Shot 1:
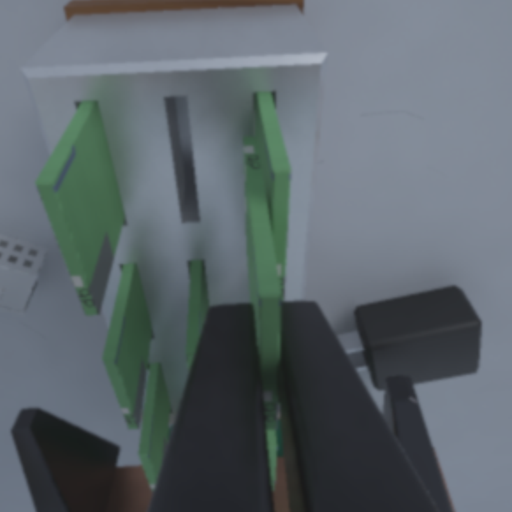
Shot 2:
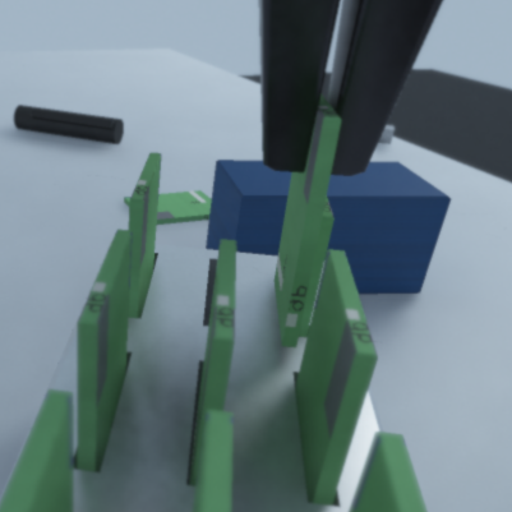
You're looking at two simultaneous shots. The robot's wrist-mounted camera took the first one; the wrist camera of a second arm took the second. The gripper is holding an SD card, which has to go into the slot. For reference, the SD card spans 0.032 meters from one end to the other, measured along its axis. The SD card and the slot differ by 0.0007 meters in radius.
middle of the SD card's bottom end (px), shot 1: (250, 196)
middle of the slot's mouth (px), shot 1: (184, 165)
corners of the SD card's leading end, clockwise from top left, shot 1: (242, 135), (256, 135), (257, 248), (246, 248)
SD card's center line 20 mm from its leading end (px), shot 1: (260, 286)
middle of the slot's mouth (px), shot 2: (216, 289)
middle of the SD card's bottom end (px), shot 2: (283, 311)
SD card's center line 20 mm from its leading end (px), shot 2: (306, 189)
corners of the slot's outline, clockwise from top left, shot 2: (209, 258), (228, 260), (225, 328), (202, 325)
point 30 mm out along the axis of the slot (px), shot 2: (241, 109)
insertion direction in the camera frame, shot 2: [-0.03, 0.83, 0.55]
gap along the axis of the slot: 0.8 mm
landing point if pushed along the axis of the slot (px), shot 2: (283, 316)
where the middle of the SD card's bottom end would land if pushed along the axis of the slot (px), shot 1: (250, 193)
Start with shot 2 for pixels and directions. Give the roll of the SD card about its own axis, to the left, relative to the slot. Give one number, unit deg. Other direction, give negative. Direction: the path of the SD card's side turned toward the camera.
0
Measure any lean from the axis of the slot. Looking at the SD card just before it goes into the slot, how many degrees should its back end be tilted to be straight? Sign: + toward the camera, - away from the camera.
+3°
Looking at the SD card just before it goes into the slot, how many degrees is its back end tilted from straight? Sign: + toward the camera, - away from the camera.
-3°
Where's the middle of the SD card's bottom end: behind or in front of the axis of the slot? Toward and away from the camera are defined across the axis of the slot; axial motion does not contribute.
in front
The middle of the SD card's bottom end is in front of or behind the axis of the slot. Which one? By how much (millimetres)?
in front, 5.8 mm
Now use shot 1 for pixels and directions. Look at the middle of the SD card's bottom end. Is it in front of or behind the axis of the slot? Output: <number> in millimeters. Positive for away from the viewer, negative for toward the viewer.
6.3
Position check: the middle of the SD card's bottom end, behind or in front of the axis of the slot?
behind
